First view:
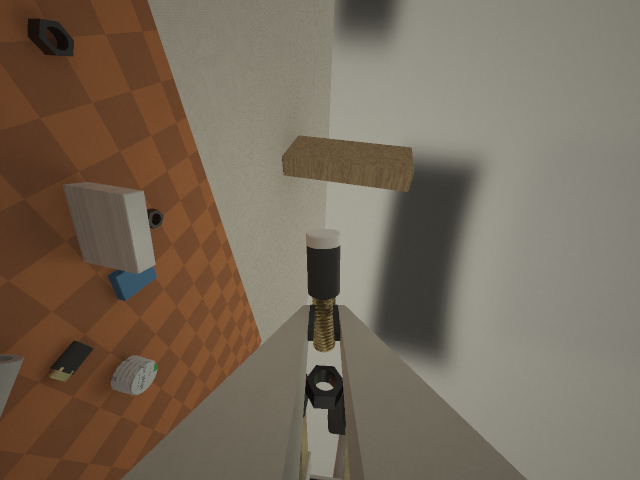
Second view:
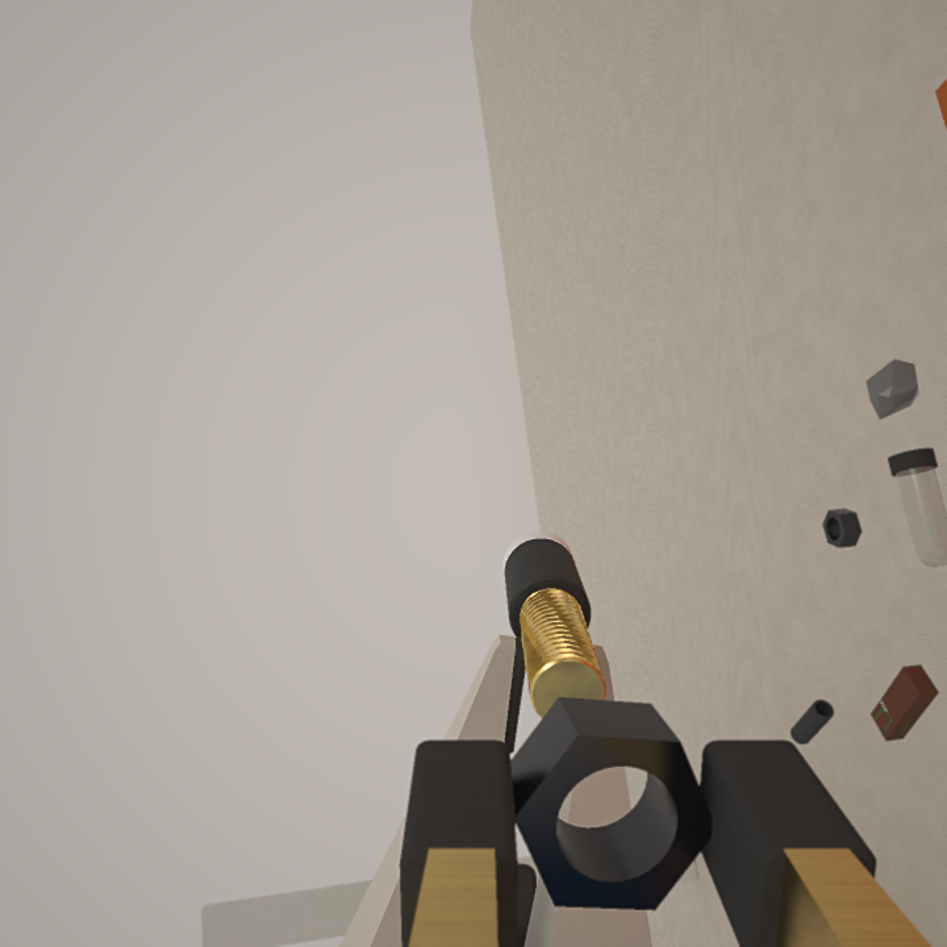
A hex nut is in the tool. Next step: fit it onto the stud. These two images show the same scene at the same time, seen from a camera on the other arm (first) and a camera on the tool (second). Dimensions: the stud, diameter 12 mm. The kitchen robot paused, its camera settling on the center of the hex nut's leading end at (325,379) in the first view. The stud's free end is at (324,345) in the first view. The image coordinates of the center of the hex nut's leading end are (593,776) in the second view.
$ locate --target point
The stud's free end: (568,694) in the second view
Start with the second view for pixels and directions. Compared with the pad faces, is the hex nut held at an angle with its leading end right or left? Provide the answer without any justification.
Left
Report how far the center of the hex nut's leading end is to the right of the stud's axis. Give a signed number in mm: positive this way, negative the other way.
0.7
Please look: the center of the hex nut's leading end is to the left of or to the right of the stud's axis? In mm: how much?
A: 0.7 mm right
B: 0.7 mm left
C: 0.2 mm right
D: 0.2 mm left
A
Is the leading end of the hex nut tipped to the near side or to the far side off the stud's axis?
Far side
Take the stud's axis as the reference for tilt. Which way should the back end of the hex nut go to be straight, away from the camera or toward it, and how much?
Away from the camera, 4 degrees.
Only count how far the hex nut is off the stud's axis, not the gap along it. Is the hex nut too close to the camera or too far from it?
Too close
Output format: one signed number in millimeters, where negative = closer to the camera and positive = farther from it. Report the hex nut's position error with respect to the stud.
-2.9
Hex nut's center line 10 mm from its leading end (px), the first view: (323,391)
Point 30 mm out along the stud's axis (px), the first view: (324,390)
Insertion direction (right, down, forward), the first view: [-0.01, -0.96, -0.27]
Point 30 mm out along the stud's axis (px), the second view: (598,822)
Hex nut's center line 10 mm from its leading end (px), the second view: (616,823)
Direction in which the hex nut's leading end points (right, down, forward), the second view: [-0.10, -0.14, 0.99]
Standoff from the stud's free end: 25.7 mm
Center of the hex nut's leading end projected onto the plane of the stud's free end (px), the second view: (569,676)
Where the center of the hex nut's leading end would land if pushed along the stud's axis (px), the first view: (324,341)
